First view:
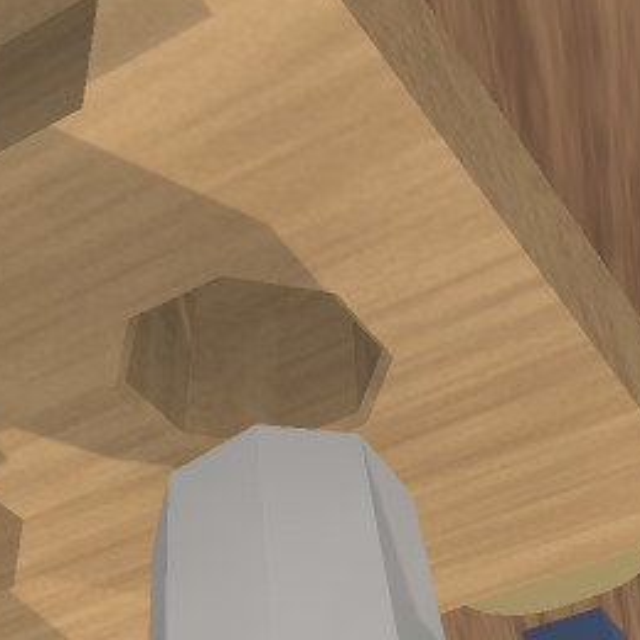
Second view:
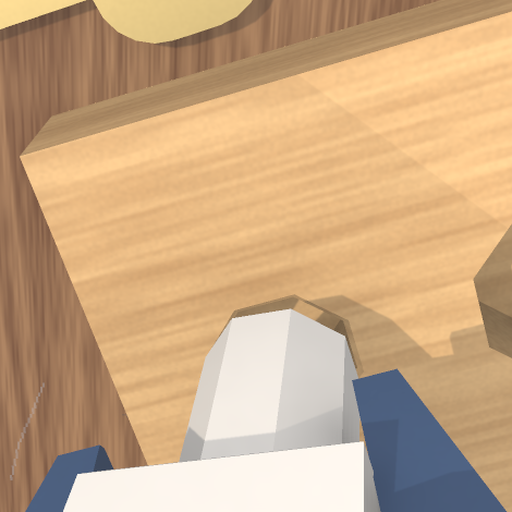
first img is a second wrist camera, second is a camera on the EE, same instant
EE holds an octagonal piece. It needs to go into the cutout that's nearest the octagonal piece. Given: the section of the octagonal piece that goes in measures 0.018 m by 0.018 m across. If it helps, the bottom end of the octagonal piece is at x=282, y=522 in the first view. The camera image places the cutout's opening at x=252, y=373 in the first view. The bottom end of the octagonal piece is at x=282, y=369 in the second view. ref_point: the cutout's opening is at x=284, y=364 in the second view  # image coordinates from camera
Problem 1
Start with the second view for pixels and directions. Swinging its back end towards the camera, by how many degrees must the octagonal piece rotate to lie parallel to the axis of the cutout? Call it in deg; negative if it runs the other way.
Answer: 8
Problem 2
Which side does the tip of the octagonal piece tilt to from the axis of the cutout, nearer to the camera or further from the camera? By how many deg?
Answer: 8° nearer
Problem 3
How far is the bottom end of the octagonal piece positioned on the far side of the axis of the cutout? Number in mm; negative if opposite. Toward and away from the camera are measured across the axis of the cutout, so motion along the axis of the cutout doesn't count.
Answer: -6
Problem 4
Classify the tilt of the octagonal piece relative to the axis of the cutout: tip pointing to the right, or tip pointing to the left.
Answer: Right
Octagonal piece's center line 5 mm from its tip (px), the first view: x=287, y=580
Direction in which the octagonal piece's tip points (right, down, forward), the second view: [0.14, -0.45, 0.88]
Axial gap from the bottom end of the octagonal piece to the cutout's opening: 9 mm
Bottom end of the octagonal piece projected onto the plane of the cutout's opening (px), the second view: x=278, y=329
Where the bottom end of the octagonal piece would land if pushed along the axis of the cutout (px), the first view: x=283, y=415
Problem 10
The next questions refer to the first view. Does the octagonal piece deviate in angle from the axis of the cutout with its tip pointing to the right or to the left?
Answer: Left
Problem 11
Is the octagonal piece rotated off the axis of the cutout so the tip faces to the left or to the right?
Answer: Left
